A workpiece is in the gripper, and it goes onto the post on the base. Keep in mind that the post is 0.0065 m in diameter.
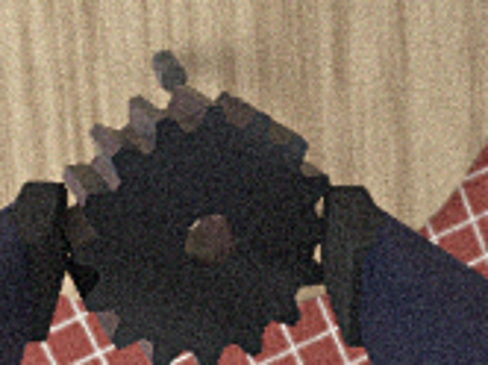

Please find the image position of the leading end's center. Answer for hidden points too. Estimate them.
(180, 209)
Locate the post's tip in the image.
(173, 79)
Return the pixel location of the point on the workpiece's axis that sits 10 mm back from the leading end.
(203, 233)
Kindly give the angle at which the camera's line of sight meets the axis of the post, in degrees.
14
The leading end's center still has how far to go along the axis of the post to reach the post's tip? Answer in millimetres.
Hard to tell from nearly end-on: about 73 to 95 mm. A side view would settle it.
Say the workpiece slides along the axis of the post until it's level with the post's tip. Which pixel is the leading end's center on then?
(133, 82)
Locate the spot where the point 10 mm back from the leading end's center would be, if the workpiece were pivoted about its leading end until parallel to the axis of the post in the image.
(189, 235)
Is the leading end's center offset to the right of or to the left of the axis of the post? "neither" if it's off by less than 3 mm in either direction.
left
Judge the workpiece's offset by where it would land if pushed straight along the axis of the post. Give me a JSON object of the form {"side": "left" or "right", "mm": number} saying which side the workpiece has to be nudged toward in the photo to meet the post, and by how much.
{"side": "right", "mm": 9}
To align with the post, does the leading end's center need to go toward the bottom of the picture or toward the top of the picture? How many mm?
0 mm
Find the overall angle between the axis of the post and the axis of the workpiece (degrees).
11
